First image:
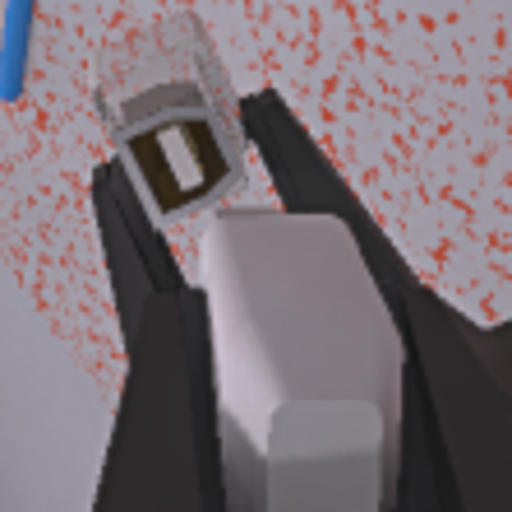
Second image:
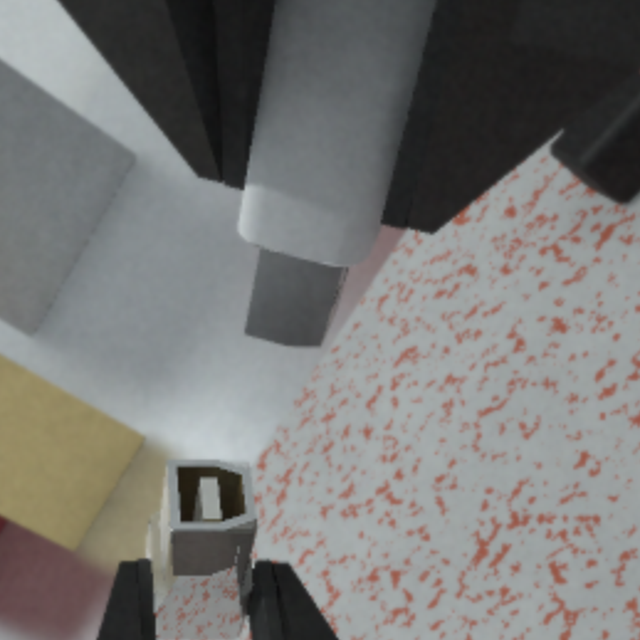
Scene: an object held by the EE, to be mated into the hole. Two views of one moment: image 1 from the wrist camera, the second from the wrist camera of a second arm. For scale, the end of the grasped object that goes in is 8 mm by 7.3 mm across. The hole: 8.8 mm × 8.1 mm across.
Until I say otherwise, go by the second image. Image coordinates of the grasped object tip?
(291, 322)
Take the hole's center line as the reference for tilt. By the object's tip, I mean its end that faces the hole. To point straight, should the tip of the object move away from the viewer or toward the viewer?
away
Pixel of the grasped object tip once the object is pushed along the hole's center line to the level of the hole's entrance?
(250, 493)
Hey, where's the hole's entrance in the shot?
(211, 493)
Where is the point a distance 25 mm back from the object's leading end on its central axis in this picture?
(353, 66)
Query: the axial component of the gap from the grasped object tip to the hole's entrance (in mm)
28 mm
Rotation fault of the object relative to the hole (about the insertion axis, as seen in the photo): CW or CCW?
CW
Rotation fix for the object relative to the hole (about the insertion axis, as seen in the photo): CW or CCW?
CCW
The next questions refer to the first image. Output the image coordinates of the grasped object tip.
(257, 252)
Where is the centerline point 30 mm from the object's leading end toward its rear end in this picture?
(305, 405)
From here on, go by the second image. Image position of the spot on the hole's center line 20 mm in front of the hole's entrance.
(231, 379)
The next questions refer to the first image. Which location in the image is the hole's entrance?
(180, 161)
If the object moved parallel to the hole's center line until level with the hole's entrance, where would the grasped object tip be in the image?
(225, 140)
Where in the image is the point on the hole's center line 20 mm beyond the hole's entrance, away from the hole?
(196, 239)
